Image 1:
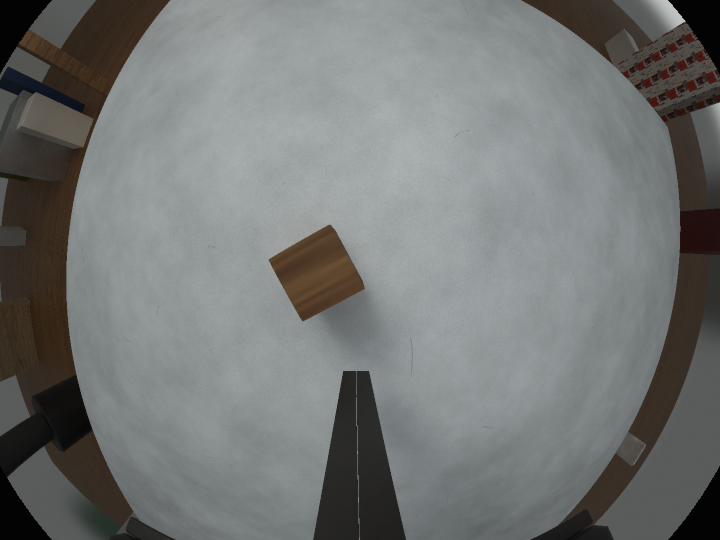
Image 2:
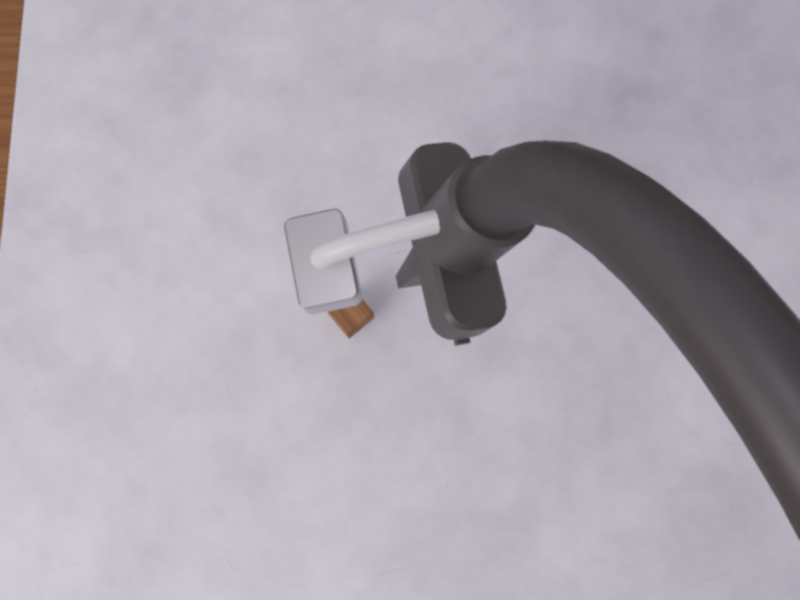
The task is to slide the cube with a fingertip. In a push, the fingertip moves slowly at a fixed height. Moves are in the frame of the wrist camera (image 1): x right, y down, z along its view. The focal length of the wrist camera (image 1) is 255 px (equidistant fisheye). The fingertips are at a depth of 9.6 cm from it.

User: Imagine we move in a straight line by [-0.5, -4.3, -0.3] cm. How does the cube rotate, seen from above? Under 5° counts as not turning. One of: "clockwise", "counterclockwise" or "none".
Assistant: counterclockwise

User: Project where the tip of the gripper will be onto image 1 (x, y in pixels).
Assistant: [343, 279]

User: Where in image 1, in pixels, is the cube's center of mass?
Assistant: [320, 271]

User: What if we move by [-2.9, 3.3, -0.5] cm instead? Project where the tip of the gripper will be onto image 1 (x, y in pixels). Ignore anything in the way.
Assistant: [291, 448]
